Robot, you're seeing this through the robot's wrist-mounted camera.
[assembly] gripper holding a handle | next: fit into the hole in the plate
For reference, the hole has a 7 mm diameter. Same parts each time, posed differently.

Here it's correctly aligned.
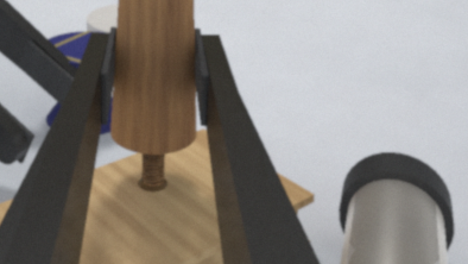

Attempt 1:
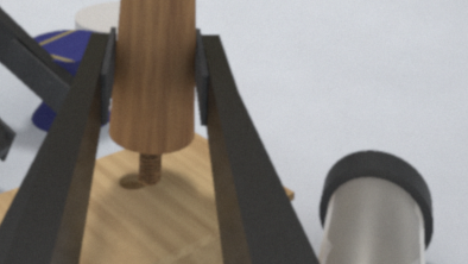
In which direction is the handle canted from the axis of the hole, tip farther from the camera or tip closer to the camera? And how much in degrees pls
0°
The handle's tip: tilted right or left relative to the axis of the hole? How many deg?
left, 2°
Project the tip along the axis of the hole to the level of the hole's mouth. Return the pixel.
[149, 180]
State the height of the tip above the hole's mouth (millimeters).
0 mm

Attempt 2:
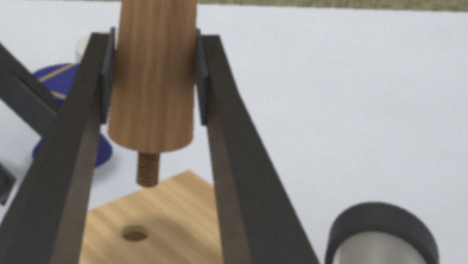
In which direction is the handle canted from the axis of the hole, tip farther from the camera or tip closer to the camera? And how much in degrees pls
closer, 3°
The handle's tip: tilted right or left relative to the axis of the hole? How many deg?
left, 3°
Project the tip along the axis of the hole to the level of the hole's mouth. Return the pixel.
[146, 223]
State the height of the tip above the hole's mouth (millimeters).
12 mm
